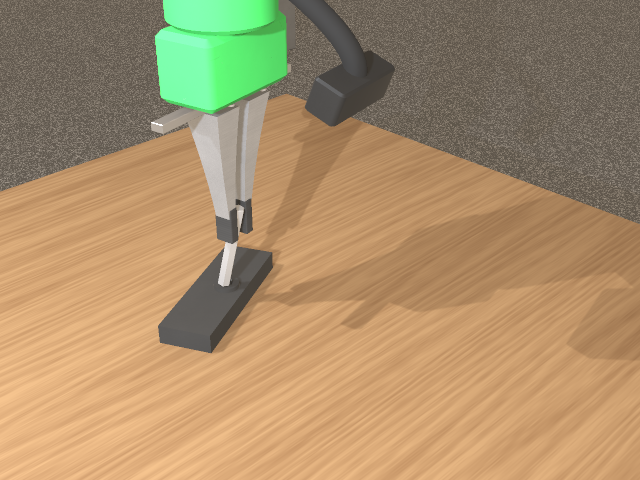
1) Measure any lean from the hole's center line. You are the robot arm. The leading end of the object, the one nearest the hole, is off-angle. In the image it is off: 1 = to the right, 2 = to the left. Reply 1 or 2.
2
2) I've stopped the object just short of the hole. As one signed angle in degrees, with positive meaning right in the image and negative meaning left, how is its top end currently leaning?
12°
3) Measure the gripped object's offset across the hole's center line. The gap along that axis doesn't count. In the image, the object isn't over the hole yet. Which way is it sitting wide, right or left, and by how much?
Left, 2 mm
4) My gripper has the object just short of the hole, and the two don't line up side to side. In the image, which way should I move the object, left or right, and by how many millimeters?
Right, 2 mm
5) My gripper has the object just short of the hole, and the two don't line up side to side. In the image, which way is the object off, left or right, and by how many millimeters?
Left, 2 mm
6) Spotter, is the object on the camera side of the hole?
Yes
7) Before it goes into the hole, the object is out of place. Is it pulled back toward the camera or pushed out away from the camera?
Pulled back
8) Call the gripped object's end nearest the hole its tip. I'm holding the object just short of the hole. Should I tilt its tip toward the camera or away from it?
Toward the camera.
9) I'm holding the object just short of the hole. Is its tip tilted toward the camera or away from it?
Away from the camera.
